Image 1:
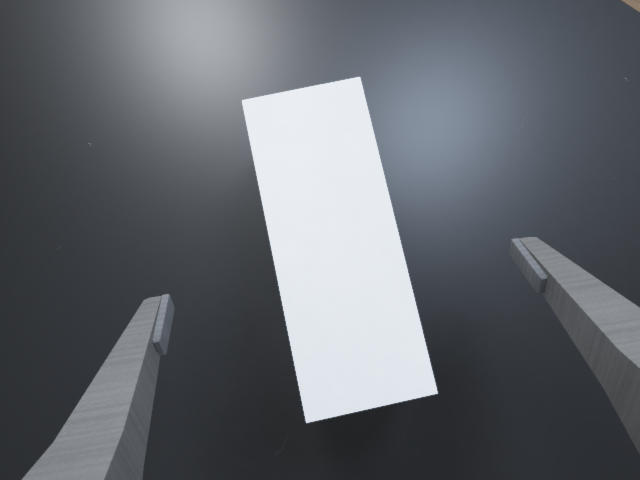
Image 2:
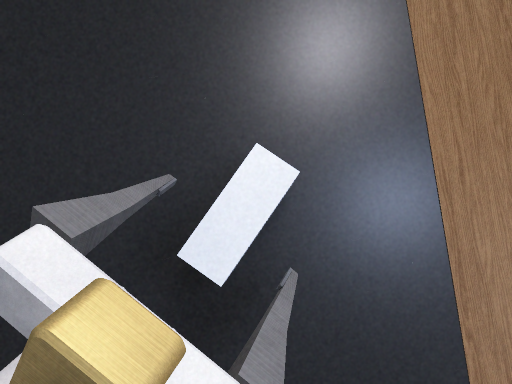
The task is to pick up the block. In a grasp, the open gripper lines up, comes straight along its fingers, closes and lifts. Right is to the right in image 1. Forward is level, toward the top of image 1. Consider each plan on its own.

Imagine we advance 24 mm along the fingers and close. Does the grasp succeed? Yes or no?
Yes

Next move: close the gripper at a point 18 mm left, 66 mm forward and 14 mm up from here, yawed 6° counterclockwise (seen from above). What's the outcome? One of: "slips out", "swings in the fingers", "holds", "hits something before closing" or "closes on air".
closes on air

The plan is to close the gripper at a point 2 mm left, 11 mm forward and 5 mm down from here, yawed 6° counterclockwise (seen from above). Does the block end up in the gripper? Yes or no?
Yes

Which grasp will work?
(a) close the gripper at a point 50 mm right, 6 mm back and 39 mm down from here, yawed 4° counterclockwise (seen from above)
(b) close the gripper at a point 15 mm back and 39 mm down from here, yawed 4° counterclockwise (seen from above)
(b)

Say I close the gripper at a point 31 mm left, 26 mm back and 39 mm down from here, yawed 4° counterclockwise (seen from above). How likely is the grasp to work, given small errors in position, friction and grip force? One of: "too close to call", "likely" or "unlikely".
too close to call

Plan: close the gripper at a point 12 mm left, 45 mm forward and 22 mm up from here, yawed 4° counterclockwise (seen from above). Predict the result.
The fingers miss it, and close on air.

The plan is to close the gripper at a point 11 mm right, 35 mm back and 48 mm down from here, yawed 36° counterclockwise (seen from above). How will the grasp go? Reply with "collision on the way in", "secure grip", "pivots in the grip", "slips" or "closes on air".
collision on the way in

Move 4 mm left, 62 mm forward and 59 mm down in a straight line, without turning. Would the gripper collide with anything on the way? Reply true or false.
true
